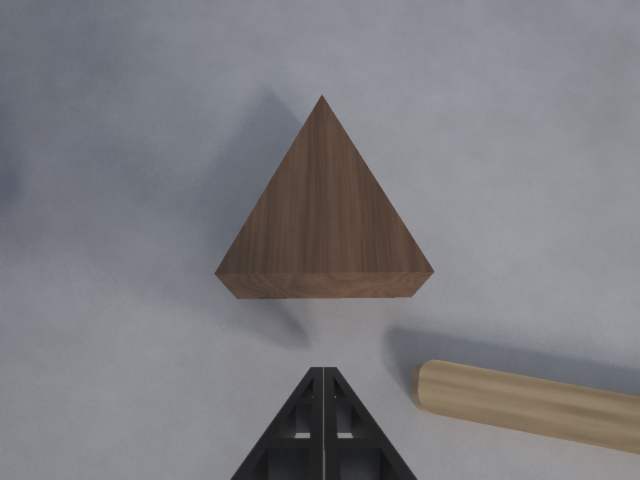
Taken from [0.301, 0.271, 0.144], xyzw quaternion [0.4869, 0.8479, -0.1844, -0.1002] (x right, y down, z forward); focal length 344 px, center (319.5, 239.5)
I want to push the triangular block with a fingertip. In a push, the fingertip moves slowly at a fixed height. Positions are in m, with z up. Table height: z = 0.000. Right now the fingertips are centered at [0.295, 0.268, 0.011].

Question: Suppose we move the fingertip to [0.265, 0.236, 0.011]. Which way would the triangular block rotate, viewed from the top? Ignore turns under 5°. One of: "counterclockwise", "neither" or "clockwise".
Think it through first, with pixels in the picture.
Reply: The push goes from [323, 373] to [293, 263].
In the picture, it goes mostly up.
The center of mass is at [323, 223]. Projected to the push's height, it's at [323, 229].
The push's line passes left of the center of mass.
Pushing up, left of the center of mass, turns it clockwise.
Answer: clockwise
